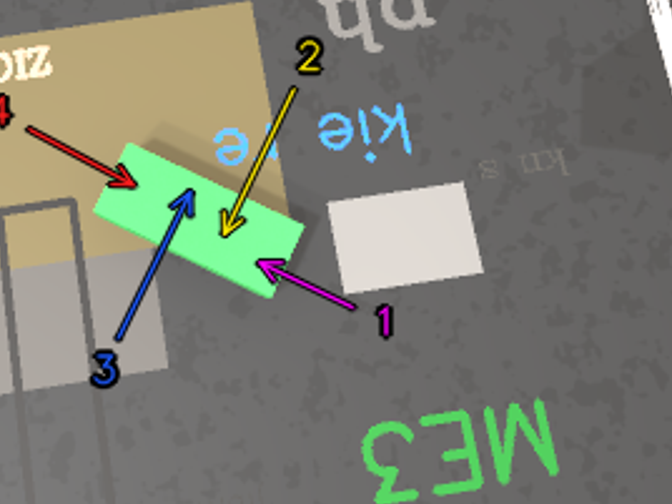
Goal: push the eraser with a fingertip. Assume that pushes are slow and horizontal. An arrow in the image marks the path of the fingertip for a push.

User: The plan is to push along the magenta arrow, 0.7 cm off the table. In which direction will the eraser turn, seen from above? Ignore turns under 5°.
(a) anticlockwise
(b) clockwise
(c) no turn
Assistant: c
